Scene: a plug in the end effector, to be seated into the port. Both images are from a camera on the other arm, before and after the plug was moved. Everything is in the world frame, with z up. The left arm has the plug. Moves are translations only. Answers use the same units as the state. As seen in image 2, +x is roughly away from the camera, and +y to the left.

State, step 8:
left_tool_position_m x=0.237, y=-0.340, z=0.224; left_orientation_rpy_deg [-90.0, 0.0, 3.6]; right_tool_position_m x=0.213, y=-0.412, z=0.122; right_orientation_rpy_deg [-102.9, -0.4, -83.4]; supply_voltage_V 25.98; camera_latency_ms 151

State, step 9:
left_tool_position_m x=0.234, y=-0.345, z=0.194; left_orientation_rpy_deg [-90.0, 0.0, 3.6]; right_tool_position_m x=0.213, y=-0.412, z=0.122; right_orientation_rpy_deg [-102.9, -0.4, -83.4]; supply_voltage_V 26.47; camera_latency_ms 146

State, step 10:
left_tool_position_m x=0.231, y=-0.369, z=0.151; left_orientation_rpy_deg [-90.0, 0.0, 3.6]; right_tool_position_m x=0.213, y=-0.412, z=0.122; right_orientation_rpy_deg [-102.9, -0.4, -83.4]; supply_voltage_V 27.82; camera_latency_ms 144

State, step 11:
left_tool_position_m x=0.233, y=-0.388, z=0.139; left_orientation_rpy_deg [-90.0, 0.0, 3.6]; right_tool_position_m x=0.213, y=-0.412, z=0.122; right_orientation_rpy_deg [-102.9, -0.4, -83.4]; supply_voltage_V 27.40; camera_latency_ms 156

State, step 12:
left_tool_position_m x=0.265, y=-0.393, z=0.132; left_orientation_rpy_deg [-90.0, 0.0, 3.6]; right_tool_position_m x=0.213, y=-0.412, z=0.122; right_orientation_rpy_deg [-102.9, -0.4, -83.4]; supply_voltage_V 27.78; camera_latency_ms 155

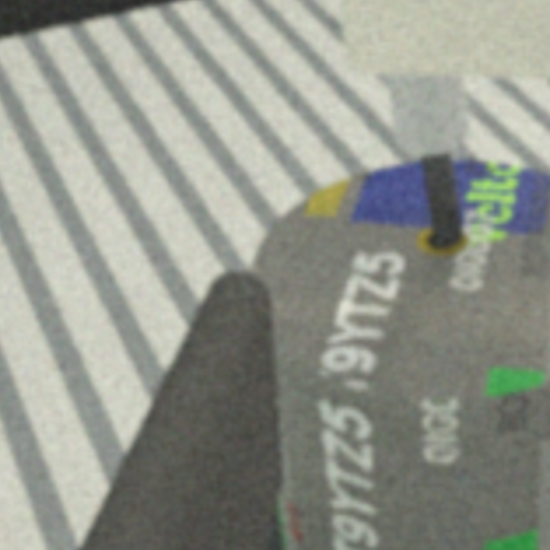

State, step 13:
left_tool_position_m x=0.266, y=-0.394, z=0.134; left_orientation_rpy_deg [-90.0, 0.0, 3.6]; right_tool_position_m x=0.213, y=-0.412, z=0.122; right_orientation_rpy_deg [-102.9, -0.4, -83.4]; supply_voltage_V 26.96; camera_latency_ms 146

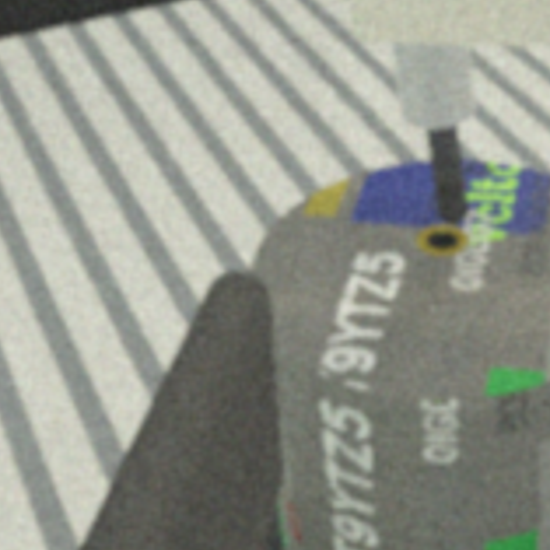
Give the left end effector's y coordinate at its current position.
-0.394 m
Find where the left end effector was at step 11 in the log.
x=0.233, y=-0.388, z=0.139
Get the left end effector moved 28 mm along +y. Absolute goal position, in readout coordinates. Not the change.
x=0.266, y=-0.366, z=0.134
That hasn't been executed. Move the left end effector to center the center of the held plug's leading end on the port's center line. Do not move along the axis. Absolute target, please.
x=0.266, y=-0.393, z=0.134
